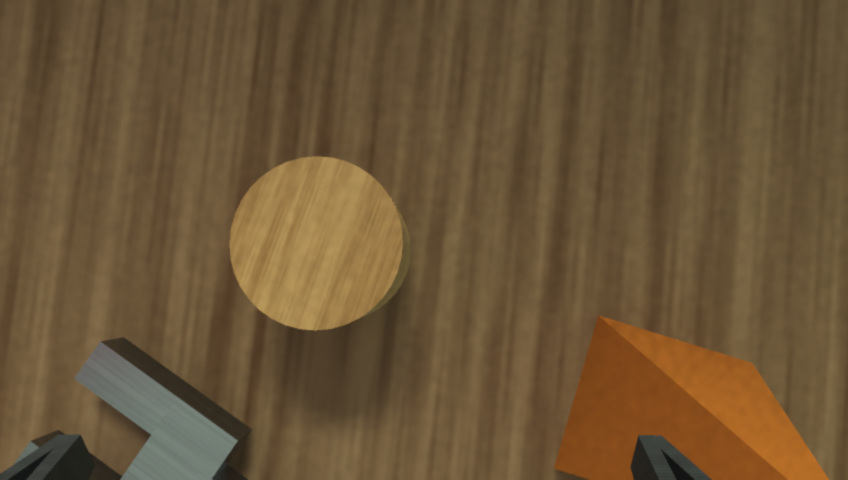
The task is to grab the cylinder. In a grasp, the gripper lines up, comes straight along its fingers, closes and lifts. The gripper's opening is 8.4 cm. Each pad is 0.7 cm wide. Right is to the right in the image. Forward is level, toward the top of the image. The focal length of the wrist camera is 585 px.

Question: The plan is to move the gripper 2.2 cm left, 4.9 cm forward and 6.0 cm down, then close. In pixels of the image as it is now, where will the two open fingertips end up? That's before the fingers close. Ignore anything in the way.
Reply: (151, 194) and (469, 191)

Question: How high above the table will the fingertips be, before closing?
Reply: 3.8 cm

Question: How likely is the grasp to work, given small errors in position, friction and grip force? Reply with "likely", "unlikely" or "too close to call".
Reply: too close to call
